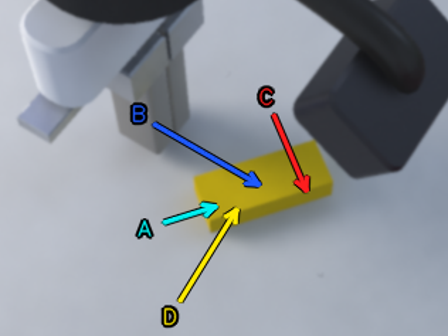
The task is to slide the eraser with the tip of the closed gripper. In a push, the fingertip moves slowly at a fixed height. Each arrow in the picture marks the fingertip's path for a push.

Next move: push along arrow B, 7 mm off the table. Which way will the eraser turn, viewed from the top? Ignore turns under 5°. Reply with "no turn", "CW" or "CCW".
CCW
